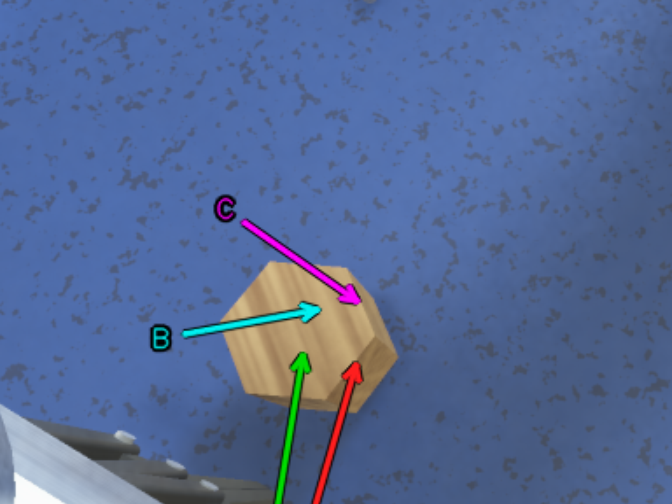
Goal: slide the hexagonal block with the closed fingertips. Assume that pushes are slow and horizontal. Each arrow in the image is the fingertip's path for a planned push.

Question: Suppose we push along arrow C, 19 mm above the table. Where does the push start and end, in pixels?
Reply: From (244, 222) to (356, 300)

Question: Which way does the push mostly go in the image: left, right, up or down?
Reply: right

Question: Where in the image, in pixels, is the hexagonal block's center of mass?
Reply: (315, 341)

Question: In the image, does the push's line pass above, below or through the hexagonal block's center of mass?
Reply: Above it

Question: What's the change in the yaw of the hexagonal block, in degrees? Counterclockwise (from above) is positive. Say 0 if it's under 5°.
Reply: -43
